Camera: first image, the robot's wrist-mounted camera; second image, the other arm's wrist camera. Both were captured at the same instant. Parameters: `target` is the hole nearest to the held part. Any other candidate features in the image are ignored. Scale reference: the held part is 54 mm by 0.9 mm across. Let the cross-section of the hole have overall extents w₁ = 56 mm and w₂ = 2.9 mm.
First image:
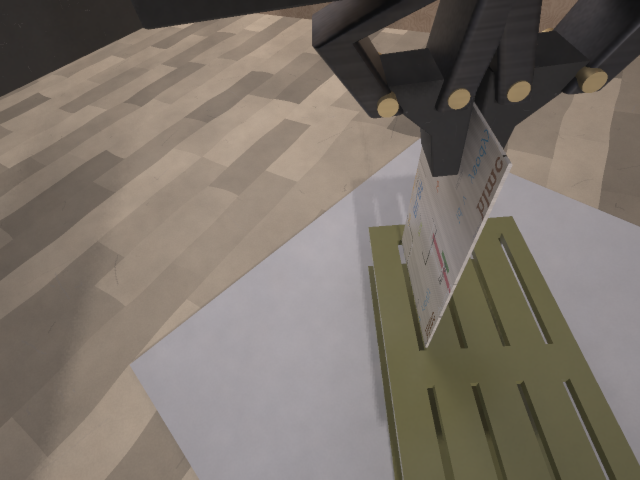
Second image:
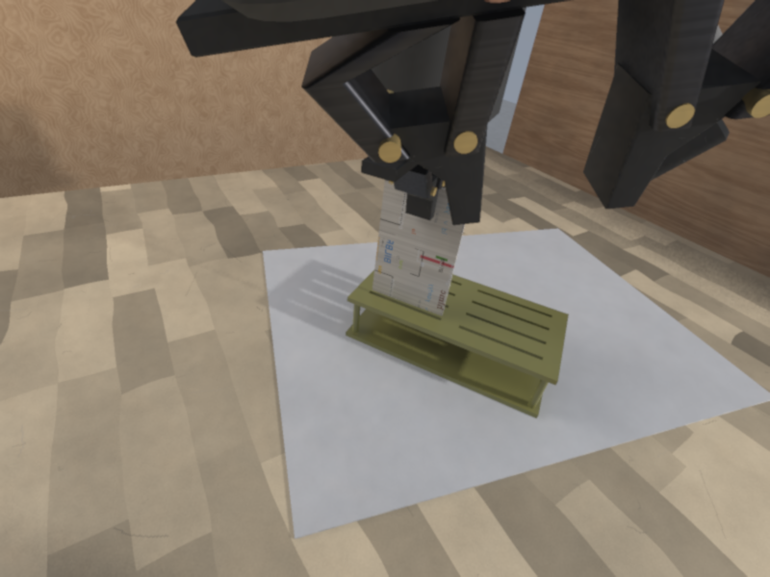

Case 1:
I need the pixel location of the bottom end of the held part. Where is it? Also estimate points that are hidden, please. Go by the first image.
(413, 287)

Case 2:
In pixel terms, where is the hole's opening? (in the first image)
(409, 288)

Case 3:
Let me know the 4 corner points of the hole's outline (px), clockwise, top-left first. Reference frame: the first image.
(396, 240), (402, 240), (426, 350), (419, 350)

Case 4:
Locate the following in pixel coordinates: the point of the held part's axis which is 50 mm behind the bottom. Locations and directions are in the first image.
(438, 203)

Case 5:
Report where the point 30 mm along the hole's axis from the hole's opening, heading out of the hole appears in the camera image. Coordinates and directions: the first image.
(417, 246)

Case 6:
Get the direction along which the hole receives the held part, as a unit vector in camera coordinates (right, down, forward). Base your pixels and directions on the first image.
[0.10, 0.64, 0.76]

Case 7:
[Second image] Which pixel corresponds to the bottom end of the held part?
(406, 302)

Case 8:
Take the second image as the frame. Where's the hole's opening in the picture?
(404, 305)

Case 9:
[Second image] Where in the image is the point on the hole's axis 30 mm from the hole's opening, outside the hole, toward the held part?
(409, 270)

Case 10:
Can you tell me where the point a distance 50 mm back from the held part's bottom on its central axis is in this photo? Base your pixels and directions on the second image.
(417, 239)

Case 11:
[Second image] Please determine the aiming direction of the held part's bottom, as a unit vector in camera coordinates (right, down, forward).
[-0.11, 0.82, 0.56]

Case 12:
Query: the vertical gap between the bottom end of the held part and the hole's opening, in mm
2.2 mm

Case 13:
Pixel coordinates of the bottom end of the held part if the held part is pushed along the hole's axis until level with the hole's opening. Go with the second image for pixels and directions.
(405, 304)

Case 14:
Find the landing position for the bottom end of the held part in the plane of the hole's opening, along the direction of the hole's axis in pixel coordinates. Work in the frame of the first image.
(412, 290)

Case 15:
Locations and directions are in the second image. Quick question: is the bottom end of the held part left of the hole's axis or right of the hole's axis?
Right

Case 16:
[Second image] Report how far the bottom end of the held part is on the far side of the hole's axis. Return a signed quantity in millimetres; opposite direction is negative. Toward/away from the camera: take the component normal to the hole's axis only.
0.6

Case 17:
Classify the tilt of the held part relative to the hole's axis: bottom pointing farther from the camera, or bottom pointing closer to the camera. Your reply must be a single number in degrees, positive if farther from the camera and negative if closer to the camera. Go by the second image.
-4

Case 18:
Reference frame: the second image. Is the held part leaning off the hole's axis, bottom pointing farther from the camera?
No

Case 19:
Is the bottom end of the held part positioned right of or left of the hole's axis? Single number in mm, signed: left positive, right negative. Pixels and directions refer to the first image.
-1.2

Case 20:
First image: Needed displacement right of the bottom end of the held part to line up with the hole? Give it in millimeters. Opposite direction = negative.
-1.2
